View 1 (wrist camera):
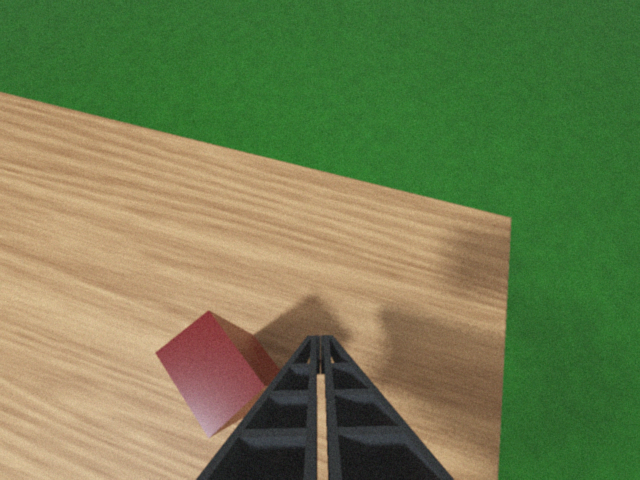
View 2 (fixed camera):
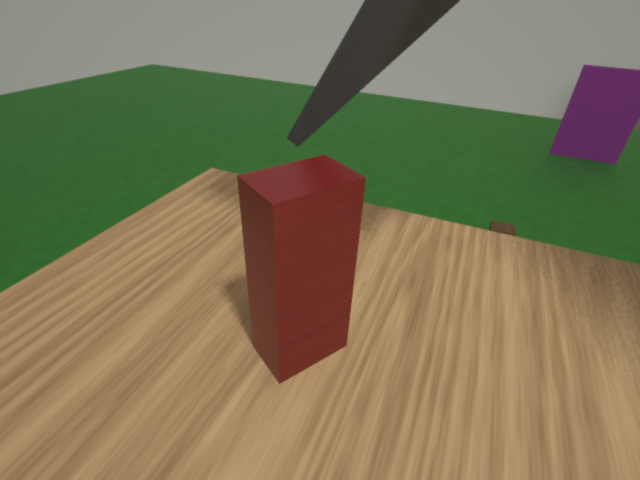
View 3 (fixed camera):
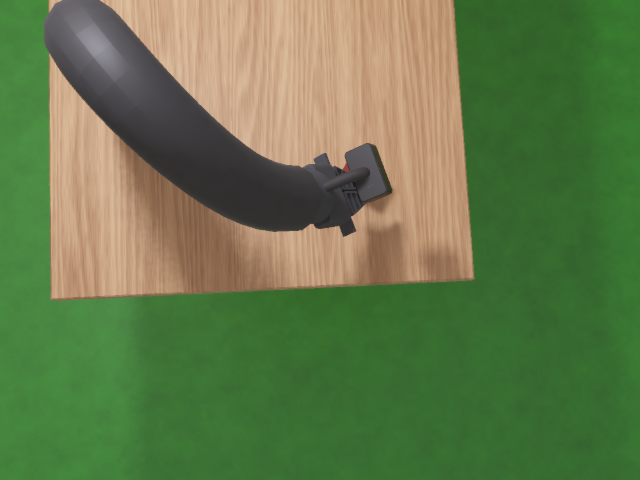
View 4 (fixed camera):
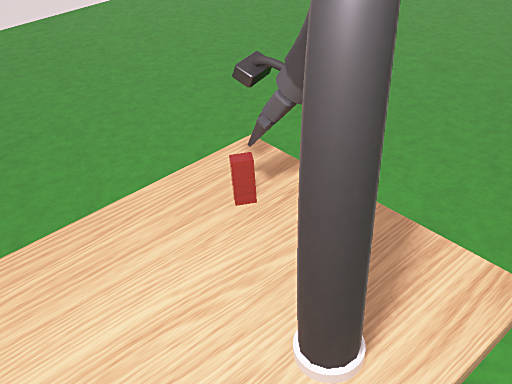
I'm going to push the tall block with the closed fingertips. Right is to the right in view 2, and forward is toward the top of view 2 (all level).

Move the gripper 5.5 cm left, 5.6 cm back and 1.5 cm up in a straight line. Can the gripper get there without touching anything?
Yes
